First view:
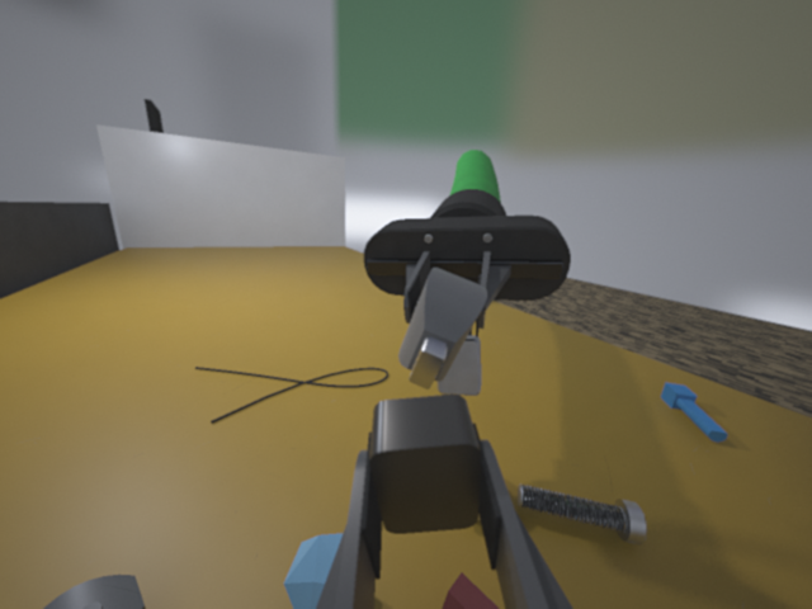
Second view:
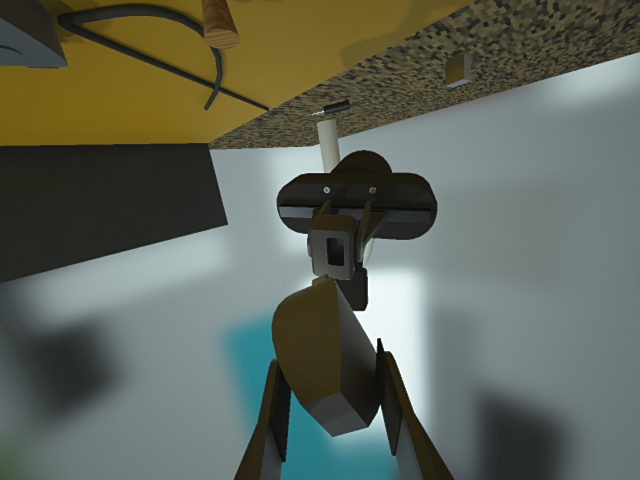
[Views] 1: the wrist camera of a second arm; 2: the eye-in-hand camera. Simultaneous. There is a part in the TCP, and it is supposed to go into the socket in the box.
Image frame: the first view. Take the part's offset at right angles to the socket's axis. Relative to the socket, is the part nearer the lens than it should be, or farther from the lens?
Nearer

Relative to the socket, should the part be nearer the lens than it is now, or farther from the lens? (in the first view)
Farther

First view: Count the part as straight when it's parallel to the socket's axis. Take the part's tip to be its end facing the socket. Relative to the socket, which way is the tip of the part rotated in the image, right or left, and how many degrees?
Left, 16.6 degrees
